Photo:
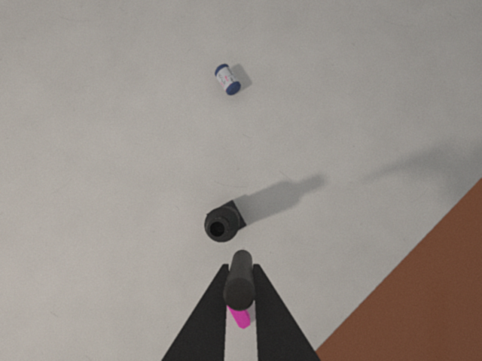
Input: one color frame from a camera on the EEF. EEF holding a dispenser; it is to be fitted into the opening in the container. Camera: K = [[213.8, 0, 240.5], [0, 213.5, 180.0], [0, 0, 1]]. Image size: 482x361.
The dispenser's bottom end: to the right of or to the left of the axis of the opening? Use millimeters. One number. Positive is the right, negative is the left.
22
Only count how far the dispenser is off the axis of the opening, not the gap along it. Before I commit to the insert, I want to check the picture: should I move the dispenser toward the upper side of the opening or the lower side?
Move it toward the upper side in the picture.
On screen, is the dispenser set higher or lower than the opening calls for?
lower
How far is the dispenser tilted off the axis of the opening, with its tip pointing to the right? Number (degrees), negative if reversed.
1.2
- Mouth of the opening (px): (217, 229)
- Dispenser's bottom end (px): (243, 248)
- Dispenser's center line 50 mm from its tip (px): (241, 270)
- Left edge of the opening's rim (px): (209, 229)
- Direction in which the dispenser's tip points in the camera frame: [0.03, 0.10, 0.99]
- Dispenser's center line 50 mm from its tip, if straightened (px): (243, 270)
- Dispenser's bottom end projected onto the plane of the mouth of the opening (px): (243, 242)
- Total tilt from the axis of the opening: 1.2°
